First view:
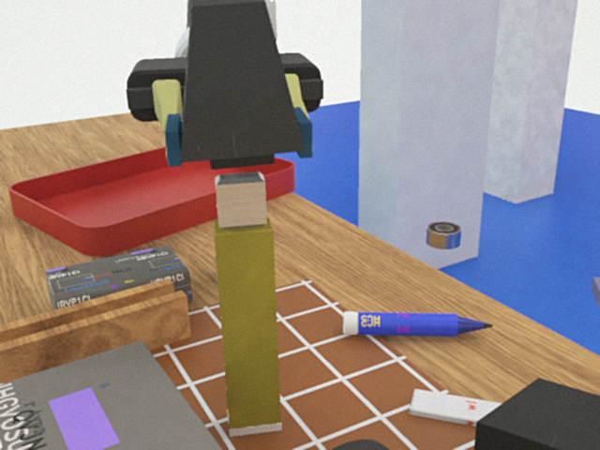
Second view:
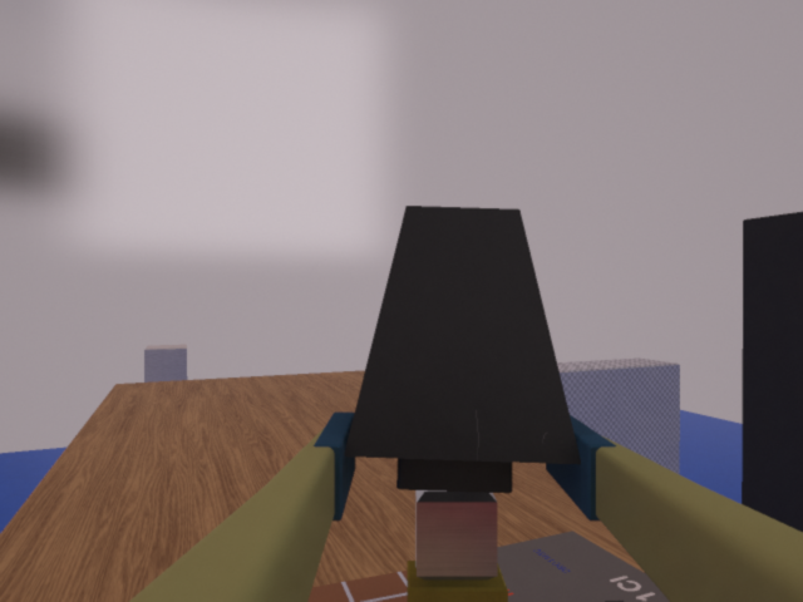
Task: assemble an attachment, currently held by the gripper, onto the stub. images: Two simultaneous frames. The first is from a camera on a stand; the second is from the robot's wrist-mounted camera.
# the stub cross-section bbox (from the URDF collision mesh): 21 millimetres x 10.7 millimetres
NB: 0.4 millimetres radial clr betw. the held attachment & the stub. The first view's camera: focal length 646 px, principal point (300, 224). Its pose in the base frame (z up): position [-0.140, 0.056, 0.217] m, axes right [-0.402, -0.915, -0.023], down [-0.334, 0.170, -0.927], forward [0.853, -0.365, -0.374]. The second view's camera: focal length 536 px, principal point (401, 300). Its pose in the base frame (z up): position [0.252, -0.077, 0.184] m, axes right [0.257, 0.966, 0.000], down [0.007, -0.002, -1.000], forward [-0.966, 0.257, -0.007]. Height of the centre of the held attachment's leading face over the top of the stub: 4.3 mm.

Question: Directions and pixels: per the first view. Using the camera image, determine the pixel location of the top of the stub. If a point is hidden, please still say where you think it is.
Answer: (239, 175)

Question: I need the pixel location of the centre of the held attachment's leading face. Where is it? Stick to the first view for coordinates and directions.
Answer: (241, 159)

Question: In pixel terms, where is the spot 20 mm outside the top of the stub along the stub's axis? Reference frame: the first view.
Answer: (236, 129)

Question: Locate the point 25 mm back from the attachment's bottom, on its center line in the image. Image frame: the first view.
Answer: (236, 105)

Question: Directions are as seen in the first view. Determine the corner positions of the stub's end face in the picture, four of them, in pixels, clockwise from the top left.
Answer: (219, 174), (258, 171), (259, 176), (220, 179)

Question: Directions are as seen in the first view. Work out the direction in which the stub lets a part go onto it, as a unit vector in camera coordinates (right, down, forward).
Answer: [0.02, 0.93, 0.37]

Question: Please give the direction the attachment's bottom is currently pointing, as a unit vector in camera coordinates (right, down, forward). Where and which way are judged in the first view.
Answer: [0.04, 0.88, 0.46]

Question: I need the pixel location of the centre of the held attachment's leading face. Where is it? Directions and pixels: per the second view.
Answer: (451, 482)

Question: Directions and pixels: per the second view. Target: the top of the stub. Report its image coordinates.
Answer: (454, 487)

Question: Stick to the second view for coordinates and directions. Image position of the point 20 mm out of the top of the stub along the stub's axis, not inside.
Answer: (455, 413)

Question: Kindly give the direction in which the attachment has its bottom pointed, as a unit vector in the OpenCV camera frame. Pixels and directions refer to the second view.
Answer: [-0.03, 1.00, -0.09]

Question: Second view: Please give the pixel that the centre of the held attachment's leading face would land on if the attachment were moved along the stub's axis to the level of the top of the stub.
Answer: (451, 499)

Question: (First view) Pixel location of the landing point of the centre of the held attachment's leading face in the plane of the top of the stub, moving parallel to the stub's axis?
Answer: (242, 169)

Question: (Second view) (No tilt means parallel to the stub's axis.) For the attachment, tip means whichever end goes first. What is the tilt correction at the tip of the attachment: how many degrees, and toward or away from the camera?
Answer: 5.7° away from the camera

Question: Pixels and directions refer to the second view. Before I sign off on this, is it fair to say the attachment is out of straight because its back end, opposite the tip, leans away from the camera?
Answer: Yes

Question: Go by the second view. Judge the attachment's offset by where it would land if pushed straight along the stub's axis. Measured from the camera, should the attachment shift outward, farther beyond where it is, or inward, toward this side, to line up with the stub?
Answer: Outward

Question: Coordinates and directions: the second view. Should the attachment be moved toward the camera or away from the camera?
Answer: away from the camera

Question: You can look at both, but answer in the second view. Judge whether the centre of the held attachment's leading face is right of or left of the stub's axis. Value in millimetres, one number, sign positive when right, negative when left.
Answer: -0.9

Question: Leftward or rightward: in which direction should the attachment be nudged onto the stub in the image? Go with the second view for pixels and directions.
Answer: Rightward

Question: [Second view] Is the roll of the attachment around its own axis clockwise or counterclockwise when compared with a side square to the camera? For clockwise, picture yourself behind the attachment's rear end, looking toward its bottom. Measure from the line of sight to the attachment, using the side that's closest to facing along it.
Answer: Counterclockwise

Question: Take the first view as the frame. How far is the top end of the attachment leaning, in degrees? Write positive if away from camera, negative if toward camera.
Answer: -5.6°

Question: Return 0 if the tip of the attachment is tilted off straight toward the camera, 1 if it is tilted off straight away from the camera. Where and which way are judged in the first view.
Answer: 1
